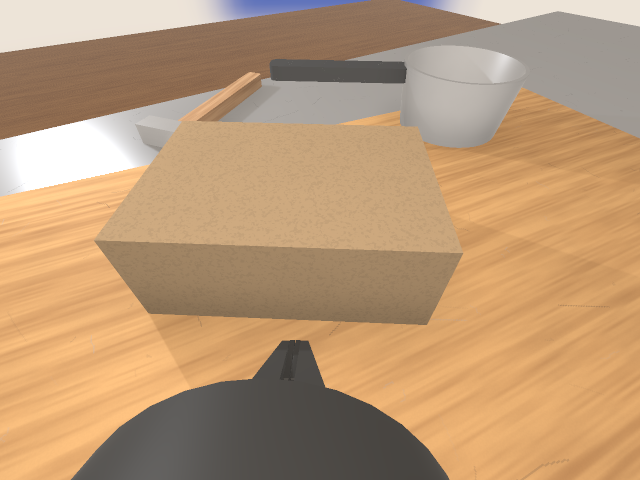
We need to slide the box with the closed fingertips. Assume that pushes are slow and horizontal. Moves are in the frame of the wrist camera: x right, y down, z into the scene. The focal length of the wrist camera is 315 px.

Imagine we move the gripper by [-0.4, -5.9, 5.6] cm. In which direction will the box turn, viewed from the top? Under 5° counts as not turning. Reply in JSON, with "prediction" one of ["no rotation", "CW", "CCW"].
{"prediction": "no rotation"}
